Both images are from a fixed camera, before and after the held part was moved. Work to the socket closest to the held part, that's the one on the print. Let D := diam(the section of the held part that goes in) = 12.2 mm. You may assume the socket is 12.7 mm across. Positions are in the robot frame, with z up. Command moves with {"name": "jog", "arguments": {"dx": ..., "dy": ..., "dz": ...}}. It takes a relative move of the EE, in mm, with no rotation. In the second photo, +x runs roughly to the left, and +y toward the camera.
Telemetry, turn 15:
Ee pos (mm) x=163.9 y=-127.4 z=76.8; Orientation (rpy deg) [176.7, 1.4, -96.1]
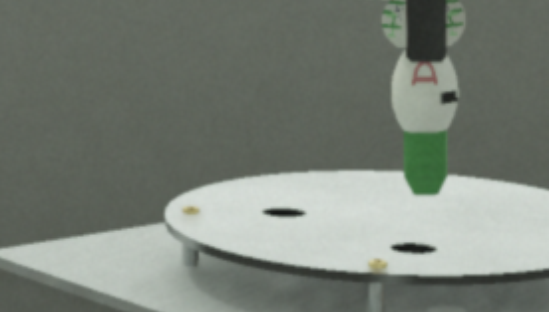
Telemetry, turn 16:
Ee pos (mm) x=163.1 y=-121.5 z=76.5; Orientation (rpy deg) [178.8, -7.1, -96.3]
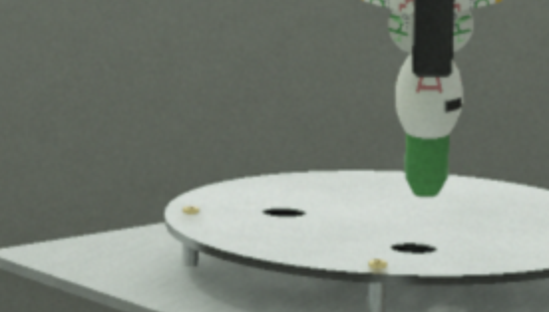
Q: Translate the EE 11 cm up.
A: {"name": "jog", "arguments": {"dx": 0.0, "dy": 0.0, "dz": 110.0}}

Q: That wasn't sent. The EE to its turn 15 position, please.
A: {"name": "jog", "arguments": {"dx": 0.8, "dy": -5.9, "dz": 0.3}}
